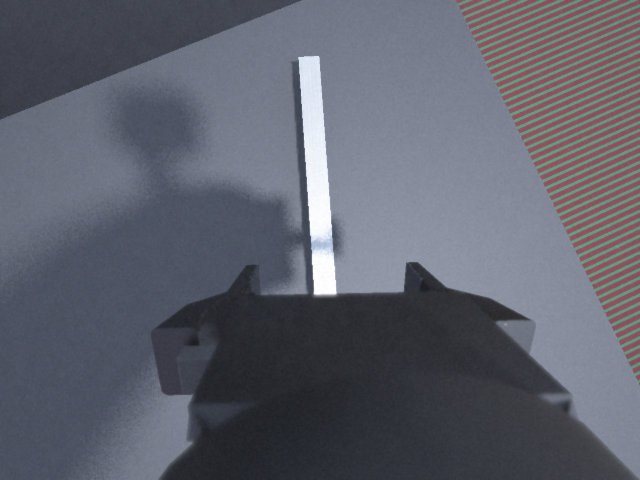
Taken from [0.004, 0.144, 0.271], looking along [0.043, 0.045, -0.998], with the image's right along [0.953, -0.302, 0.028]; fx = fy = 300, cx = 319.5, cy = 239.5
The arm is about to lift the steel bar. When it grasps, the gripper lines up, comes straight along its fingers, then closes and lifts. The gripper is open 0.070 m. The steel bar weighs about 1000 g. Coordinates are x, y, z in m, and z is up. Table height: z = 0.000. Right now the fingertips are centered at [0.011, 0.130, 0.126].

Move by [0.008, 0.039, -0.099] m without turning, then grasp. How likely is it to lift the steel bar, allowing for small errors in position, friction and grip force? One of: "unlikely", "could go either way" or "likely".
could go either way

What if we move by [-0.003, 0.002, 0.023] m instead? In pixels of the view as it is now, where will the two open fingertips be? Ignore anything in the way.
[241, 284] and [413, 281]

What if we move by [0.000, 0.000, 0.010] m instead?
[255, 283] and [411, 281]

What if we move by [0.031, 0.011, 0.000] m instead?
[314, 239] and [456, 237]

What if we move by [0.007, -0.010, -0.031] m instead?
[286, 289] and [404, 287]
